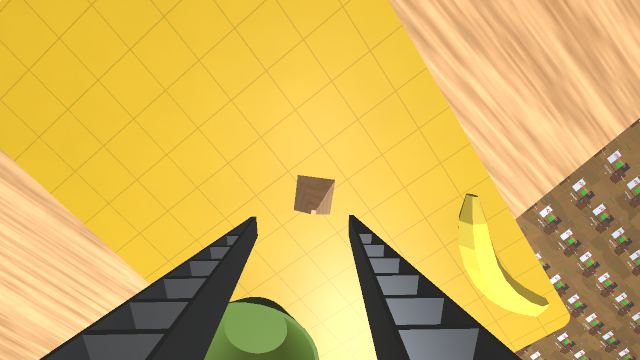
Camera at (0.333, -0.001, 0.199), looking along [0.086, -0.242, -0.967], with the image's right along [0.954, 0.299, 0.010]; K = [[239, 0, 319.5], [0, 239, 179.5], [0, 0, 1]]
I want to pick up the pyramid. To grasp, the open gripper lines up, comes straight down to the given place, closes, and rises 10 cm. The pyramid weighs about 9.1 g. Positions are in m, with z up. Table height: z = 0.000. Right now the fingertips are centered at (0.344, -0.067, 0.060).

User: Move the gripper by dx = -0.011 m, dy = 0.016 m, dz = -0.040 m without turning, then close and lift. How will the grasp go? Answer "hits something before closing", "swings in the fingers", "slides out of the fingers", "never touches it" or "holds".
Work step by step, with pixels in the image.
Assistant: Open fingertips: (260, 181) and (335, 180)
Their height above the table: 0.020 m
Way in: clear.
Between the pads: nothing. They close 0.002 m to the side of it.
Answer: never touches it
